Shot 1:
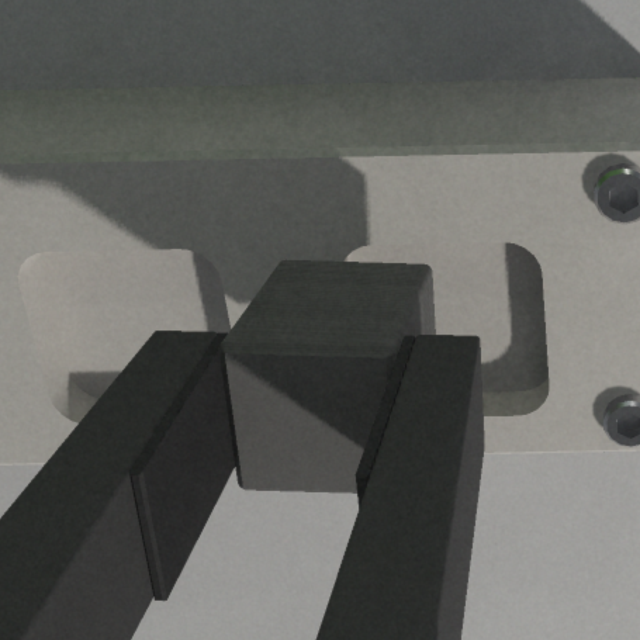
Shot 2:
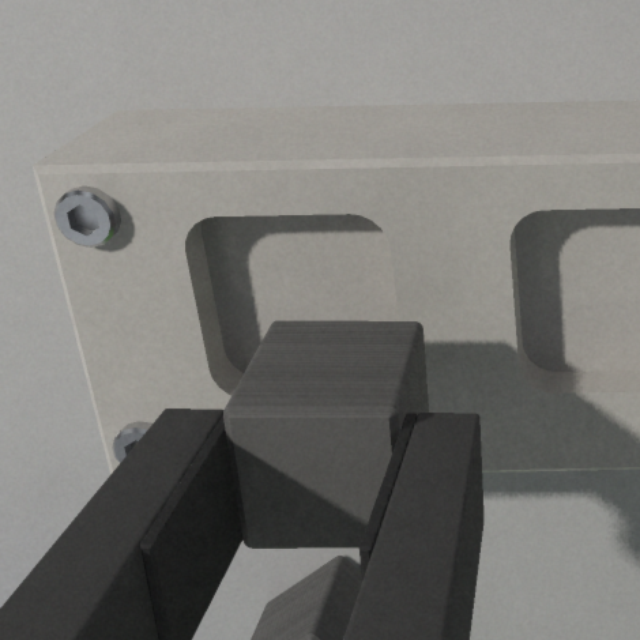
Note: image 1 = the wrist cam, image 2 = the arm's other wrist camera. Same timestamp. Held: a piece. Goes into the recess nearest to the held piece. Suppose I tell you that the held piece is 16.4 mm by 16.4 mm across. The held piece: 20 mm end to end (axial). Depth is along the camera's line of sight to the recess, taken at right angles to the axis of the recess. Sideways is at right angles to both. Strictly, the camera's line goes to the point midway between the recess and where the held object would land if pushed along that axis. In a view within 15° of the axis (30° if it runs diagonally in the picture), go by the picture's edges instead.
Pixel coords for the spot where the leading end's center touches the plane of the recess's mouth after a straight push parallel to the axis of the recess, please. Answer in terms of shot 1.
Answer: (376, 293)

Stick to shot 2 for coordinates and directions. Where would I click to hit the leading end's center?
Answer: (354, 383)

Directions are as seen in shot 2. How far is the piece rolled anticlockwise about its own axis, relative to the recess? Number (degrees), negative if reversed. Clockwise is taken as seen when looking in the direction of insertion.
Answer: -2.4

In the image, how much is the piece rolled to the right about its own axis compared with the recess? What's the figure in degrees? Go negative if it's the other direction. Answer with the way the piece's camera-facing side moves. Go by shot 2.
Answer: 2.4

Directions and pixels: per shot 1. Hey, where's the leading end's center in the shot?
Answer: (362, 327)

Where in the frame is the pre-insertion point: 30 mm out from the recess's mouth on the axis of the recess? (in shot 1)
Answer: (404, 483)

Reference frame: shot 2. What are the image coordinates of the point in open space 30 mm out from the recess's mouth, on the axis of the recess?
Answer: (217, 438)

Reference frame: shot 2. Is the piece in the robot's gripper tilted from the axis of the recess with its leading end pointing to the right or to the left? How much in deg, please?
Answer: 2.1 degrees left

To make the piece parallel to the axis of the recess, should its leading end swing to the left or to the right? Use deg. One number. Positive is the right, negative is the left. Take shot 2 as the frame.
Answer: 2.1

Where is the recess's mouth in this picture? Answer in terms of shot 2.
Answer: (297, 310)

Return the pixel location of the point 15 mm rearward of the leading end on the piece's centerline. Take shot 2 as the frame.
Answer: (328, 454)

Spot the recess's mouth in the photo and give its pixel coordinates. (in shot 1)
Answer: (447, 333)

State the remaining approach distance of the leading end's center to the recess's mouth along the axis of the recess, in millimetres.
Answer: 8.4 mm

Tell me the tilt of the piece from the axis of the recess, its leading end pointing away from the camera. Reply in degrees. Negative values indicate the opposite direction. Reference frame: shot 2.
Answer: -0.3

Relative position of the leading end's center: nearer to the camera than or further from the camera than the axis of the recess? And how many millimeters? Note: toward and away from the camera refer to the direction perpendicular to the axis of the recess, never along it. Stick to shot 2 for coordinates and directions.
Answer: 0.6 mm further

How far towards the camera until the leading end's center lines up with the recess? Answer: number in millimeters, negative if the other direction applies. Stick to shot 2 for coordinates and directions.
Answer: 0.6

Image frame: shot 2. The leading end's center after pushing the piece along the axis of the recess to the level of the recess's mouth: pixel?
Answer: (369, 351)

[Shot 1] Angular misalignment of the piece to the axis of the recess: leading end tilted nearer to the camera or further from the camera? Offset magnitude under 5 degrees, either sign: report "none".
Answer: none
